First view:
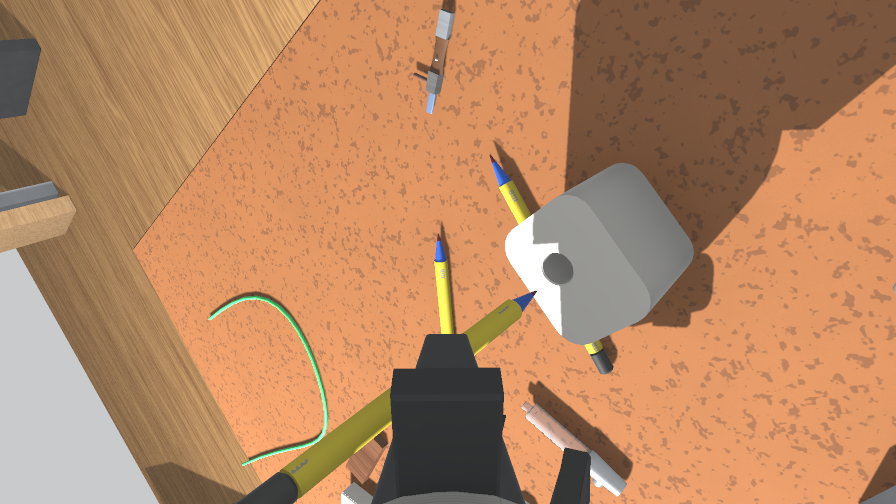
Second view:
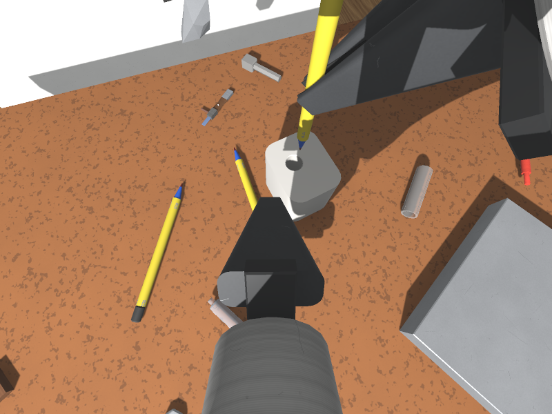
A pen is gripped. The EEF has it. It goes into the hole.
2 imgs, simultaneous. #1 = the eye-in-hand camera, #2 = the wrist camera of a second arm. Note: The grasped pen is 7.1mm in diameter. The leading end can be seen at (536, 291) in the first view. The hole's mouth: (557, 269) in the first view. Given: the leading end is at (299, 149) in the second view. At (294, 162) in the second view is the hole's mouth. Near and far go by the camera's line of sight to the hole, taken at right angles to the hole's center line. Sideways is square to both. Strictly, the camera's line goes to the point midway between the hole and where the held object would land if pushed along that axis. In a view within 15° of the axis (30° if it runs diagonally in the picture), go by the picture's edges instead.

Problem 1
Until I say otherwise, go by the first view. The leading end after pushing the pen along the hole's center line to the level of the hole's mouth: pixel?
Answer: (562, 270)
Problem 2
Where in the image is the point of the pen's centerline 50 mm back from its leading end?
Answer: (445, 362)
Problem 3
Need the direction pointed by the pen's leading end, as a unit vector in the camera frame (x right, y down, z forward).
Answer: [0.61, -0.35, 0.71]
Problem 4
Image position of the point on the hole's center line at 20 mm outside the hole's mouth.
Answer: (529, 290)
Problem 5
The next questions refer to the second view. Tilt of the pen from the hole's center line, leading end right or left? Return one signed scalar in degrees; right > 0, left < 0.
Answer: 0.0
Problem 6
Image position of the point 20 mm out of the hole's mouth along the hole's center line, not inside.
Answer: (297, 147)
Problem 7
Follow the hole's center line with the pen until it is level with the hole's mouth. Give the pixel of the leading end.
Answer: (296, 163)
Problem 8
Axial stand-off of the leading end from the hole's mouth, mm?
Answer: 18.9 mm
